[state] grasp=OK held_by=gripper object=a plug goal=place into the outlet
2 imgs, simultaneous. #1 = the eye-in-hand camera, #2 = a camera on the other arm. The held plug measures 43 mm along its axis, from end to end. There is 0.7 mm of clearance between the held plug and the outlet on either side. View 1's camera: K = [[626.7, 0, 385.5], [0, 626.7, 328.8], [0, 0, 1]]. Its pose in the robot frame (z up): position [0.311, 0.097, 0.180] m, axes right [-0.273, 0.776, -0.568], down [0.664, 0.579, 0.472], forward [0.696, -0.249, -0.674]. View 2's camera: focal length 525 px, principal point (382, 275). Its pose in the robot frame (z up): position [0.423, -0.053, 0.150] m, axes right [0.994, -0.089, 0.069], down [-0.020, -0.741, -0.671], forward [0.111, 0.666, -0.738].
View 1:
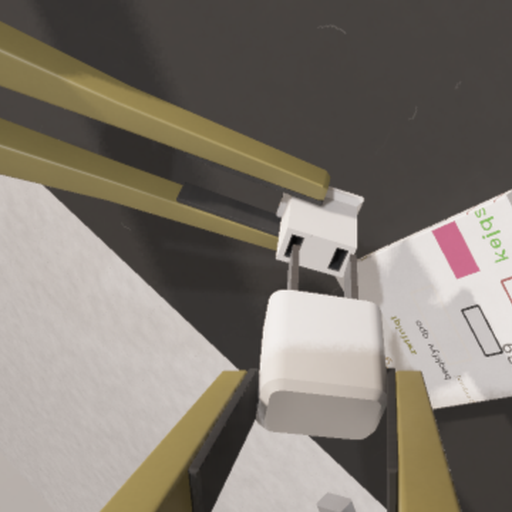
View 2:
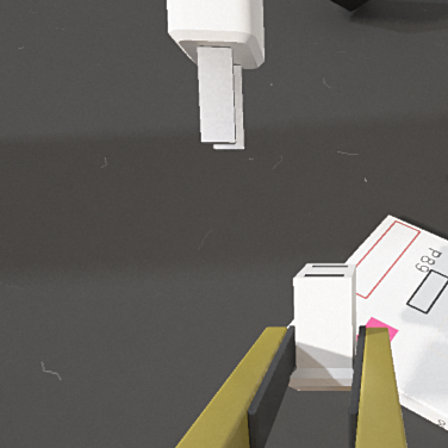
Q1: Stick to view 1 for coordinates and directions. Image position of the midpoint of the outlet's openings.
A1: (316, 253)
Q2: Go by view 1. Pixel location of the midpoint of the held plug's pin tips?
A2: (322, 259)
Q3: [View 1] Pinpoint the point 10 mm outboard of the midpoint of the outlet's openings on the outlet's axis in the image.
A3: (314, 277)
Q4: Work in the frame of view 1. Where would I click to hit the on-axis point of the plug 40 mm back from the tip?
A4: (321, 404)
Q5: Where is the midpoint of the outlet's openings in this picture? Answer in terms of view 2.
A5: (327, 270)
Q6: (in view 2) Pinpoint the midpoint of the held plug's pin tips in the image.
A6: (224, 147)
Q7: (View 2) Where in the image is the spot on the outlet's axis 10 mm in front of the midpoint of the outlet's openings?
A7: (326, 225)
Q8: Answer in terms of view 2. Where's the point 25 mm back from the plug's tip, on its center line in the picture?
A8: (219, 19)
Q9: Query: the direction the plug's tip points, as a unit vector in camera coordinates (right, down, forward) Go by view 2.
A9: [0.00, 0.99, 0.13]
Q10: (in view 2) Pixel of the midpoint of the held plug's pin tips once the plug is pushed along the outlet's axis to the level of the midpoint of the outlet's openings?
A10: (231, 273)
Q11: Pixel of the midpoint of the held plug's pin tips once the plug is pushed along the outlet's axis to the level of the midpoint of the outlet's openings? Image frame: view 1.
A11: (326, 191)
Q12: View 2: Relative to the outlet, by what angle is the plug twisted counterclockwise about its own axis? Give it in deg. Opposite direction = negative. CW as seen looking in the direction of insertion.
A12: +7
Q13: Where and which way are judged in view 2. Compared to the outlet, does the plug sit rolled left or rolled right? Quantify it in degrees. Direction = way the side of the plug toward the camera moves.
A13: Right, 7 degrees
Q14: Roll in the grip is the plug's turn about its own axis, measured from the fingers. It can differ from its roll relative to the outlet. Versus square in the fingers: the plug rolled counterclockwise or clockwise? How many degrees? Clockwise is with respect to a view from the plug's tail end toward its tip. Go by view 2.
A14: Clockwise, 15 degrees
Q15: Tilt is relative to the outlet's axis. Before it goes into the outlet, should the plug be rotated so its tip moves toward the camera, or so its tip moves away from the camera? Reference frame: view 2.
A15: It should be rotated so its tip moves away from the camera.
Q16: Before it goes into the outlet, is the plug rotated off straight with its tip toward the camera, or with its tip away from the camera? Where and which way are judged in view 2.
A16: It's rotated with its tip toward the camera.
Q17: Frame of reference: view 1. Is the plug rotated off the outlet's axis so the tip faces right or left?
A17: Left
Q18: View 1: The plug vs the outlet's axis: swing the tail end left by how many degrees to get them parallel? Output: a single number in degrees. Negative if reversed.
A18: +2
